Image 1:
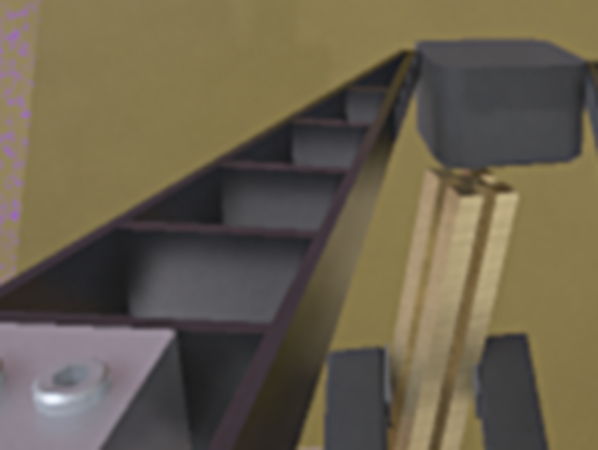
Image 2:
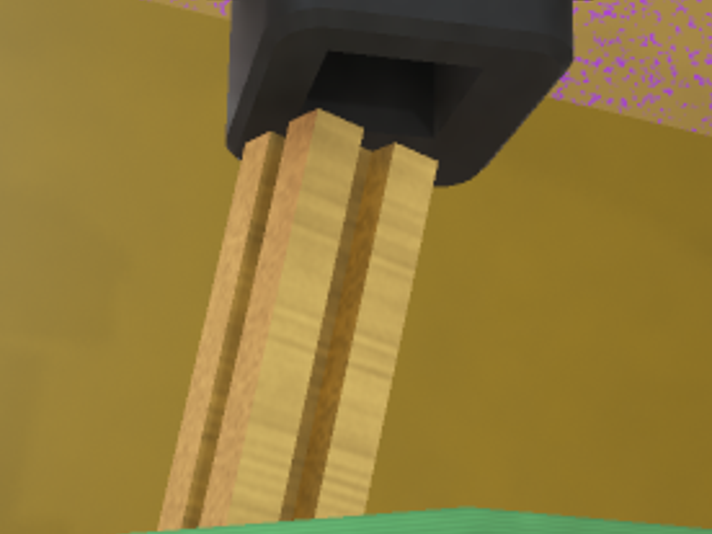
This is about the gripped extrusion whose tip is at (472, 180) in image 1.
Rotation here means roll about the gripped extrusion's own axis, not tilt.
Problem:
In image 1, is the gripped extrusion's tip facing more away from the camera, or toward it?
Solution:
toward
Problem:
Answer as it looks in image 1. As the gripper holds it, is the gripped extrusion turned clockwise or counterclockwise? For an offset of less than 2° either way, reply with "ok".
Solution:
counterclockwise
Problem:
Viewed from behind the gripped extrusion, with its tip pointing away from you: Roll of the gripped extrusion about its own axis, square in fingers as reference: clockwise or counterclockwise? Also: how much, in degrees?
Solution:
clockwise, 26°
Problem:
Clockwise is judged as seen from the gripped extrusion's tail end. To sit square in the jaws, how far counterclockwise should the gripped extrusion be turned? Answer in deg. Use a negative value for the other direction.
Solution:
26
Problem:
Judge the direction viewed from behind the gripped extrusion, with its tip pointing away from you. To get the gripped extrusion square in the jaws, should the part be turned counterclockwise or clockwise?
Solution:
counterclockwise
